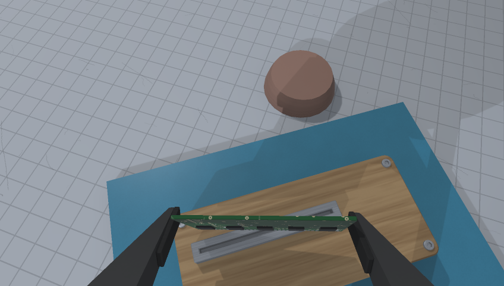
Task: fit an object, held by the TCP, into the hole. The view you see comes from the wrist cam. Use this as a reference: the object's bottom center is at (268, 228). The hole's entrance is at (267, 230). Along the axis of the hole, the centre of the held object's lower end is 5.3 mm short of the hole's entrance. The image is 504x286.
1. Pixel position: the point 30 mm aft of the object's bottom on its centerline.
(262, 221)
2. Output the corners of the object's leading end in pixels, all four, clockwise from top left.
(201, 226), (338, 228), (338, 231), (201, 229)
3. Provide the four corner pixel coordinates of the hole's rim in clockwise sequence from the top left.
(200, 248), (330, 208), (332, 212), (201, 252)
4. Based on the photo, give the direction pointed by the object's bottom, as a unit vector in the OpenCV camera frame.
[0.12, 0.36, 0.92]
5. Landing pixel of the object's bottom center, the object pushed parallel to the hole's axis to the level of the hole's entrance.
(267, 230)
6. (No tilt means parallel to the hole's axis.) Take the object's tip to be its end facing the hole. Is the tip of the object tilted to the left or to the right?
The tip is tilted to the right.
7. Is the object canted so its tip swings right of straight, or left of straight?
Right
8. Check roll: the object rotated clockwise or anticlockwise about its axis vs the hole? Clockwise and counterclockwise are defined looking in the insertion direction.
Clockwise
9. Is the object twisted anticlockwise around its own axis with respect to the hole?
No
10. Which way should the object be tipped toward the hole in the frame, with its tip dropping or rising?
dropping
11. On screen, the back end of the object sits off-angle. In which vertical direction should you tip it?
Up
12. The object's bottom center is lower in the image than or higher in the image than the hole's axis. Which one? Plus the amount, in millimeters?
0 mm
